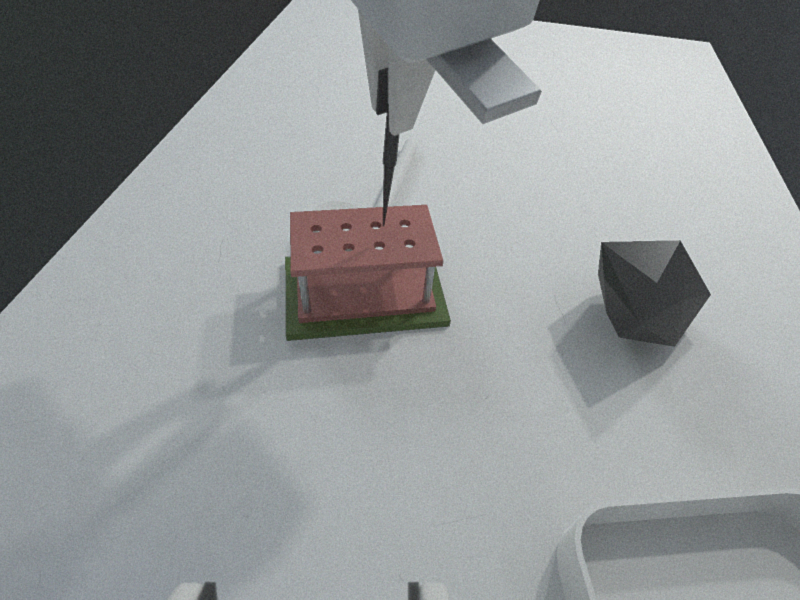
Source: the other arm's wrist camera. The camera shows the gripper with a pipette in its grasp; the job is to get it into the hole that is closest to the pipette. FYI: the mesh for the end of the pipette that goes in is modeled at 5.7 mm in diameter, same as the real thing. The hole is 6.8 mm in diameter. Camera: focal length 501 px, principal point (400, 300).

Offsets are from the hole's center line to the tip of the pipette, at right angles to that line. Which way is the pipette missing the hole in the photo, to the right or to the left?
It's missing it to the right.

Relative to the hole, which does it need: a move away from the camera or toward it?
toward

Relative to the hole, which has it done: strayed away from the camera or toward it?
away

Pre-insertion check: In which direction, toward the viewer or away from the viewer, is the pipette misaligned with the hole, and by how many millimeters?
Away from the viewer, 3 mm

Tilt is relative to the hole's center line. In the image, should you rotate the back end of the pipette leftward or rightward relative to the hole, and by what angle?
Leftward, 2.7°

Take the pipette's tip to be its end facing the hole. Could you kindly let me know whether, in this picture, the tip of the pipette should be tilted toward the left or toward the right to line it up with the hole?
The tip should be tilted toward the right.
